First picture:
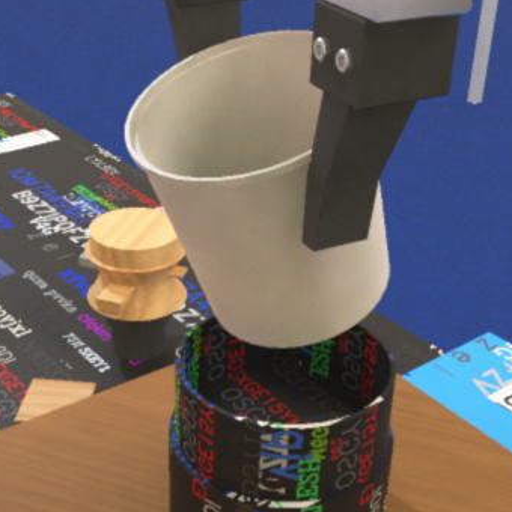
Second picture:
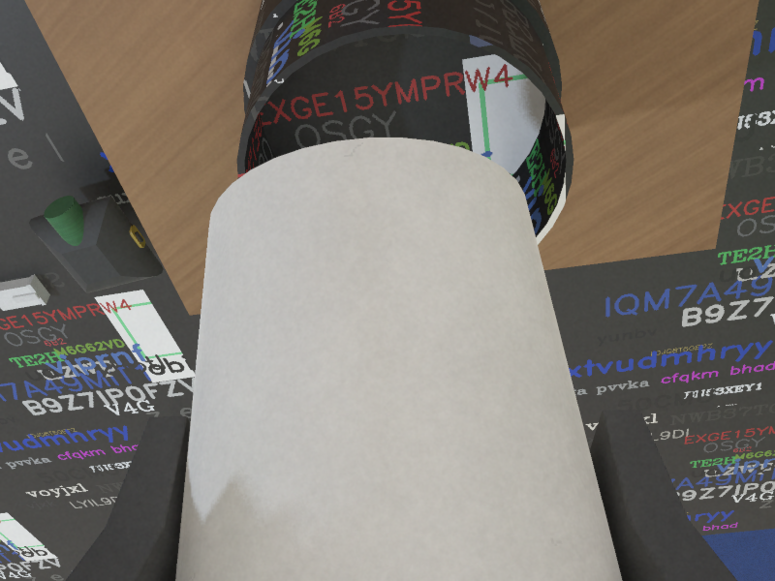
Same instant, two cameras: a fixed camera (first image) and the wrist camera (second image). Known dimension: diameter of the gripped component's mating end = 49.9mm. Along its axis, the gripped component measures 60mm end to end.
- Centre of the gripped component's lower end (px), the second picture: [369, 231]

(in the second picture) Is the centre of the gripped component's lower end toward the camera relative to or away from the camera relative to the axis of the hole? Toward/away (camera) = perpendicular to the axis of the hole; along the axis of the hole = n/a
Toward

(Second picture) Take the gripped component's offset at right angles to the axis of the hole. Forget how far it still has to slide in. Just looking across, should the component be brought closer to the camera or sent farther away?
farther away
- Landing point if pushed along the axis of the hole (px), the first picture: [293, 342]
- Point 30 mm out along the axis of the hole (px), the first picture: [291, 264]

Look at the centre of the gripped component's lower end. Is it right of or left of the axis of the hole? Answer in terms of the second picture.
Left
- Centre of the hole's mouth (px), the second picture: [405, 183]
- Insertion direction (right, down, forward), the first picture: [-0.02, 0.86, 0.50]
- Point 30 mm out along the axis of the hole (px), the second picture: [409, 300]
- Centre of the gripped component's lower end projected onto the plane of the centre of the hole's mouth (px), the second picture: [370, 155]
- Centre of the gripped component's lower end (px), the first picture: [298, 279]
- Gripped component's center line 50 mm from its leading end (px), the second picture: [395, 562]
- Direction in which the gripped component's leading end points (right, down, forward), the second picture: [-0.08, -0.91, 0.42]
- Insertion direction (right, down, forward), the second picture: [-0.01, -0.71, 0.71]
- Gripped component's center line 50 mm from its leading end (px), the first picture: [255, 132]

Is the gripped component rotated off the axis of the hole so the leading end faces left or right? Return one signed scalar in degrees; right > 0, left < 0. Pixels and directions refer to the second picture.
-4

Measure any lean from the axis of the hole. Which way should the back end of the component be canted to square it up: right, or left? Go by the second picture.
It should be canted left.

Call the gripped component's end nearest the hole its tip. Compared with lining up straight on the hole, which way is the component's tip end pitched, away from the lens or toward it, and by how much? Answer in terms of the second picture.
Toward the lens, 20°
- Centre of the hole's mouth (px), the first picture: [285, 358]

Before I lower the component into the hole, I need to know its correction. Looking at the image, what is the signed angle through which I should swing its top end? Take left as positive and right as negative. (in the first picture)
-15°
